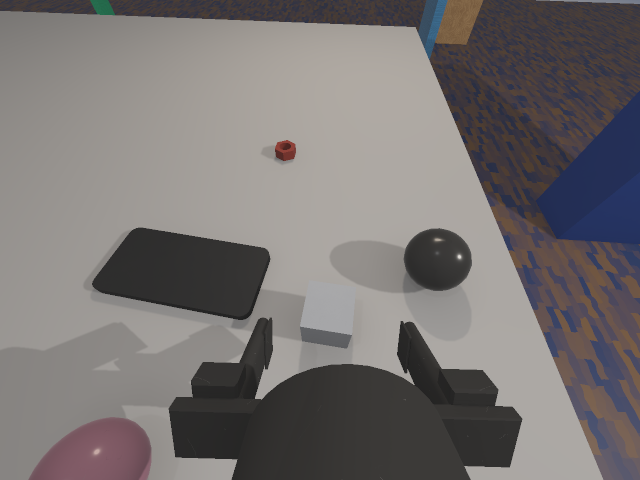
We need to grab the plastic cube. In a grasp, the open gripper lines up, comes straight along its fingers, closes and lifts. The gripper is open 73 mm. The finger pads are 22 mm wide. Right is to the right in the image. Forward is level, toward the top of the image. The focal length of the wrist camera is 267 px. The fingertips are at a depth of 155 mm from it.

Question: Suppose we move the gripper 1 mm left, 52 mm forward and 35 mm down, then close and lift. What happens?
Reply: It's held firmly, and lifts cleanly.

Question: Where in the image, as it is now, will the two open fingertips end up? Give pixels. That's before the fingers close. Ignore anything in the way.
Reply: (283, 280) and (375, 283)
